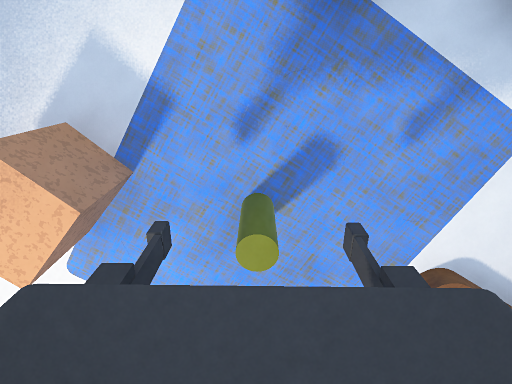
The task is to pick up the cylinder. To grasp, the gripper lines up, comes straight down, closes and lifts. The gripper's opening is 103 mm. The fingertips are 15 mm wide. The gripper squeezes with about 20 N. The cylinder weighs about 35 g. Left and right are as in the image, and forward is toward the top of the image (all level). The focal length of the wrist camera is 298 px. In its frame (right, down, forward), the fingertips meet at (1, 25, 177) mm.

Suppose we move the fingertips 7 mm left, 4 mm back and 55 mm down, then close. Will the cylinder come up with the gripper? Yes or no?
Yes
